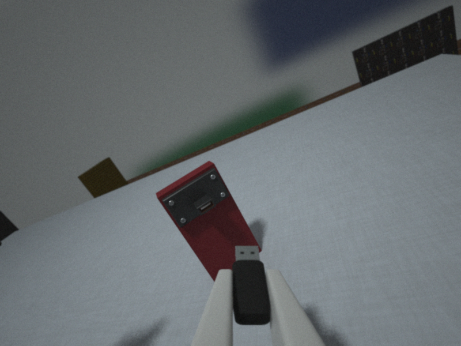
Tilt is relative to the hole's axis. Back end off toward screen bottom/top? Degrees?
Toward screen bottom, 11°
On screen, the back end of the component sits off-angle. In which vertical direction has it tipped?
Down
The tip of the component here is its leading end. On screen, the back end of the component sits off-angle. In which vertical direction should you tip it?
Up
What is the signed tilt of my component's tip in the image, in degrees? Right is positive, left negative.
21°
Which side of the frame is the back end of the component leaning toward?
Left
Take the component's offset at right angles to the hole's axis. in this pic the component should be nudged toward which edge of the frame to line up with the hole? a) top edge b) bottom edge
b
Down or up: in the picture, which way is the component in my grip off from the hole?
up
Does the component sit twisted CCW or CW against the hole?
It sits twisted 26° CW.
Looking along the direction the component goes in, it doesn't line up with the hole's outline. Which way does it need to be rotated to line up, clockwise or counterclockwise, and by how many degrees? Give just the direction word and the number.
counterclockwise 26
